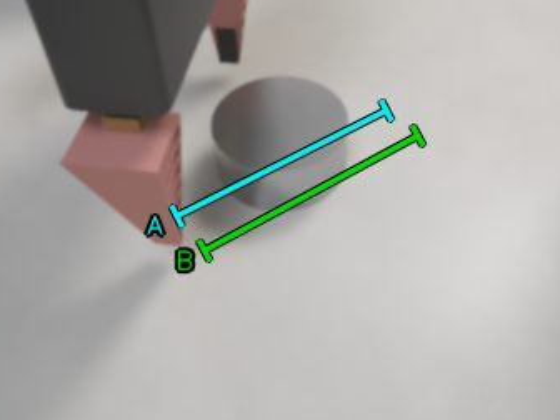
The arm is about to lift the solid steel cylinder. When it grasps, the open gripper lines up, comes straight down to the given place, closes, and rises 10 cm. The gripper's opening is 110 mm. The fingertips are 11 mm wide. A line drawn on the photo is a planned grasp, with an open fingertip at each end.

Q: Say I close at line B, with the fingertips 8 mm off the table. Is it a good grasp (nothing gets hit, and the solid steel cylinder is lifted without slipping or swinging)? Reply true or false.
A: false
